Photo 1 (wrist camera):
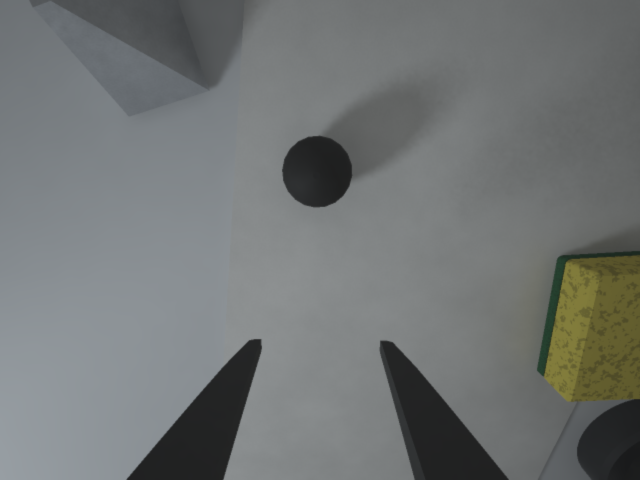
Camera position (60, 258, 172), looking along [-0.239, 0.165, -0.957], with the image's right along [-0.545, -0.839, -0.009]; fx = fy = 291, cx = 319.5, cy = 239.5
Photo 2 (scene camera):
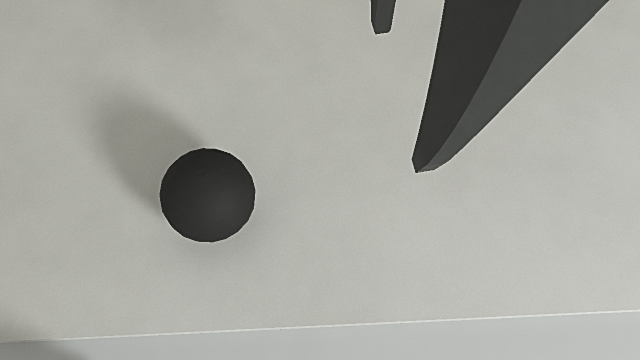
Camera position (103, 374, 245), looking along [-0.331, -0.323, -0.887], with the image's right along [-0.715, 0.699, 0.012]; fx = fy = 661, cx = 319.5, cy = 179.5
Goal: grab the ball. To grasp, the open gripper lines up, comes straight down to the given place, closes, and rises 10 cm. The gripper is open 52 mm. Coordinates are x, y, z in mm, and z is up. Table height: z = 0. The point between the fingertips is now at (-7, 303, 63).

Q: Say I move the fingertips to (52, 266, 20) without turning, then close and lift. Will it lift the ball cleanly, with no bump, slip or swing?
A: Yes

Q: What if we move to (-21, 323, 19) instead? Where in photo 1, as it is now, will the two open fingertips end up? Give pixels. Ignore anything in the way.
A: (263, 329) and (348, 330)

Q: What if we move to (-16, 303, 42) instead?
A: (279, 330) and (380, 331)

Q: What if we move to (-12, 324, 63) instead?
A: (230, 371) and (343, 373)

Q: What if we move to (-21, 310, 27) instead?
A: (277, 326) and (368, 328)

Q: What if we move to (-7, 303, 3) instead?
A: (280, 284) and (362, 285)

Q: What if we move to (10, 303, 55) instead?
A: (242, 305) and (357, 306)
